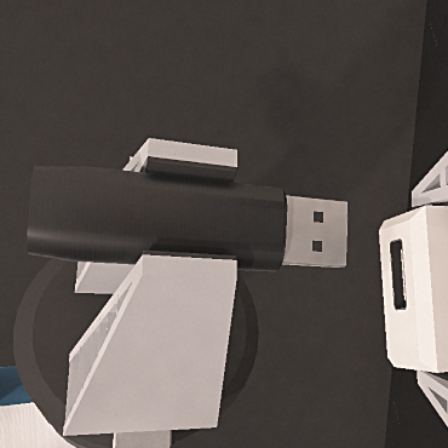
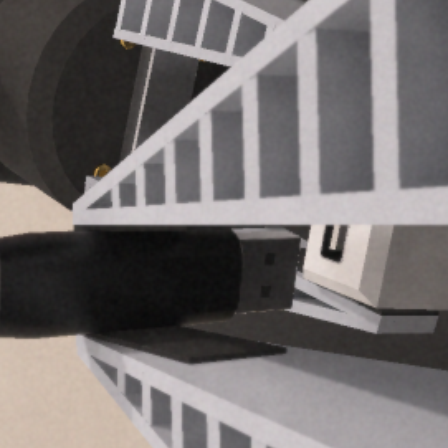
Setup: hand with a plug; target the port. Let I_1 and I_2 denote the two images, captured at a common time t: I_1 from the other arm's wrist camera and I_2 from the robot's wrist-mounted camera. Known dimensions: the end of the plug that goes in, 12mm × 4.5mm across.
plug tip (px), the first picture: [343, 235]
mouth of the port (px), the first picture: [398, 274]
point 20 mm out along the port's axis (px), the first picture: [295, 279]
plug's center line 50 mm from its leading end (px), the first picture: [32, 209]
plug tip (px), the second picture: [289, 269]
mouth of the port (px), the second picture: [337, 222]
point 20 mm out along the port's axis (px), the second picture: [237, 214]
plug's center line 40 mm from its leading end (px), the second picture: [57, 284]
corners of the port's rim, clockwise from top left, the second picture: [334, 181], [355, 186], [340, 263], [320, 255]
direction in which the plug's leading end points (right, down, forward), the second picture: [0.91, -0.04, 0.41]
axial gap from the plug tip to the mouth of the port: 10 mm
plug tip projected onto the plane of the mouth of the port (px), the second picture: [336, 271]
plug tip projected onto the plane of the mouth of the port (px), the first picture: [391, 234]

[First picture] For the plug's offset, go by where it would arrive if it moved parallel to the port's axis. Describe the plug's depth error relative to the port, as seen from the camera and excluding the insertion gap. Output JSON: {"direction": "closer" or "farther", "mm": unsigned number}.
{"direction": "farther", "mm": 3}

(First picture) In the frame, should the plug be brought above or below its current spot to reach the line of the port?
Below

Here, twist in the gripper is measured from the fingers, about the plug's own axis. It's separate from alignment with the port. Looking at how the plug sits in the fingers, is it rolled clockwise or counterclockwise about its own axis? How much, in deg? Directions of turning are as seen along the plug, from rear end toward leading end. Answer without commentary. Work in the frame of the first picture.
clockwise, 14°

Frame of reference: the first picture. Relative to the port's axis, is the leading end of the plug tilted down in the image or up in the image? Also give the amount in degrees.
down, 5°

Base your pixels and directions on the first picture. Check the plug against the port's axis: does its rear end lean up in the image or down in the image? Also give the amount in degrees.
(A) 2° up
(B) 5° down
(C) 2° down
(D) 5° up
D
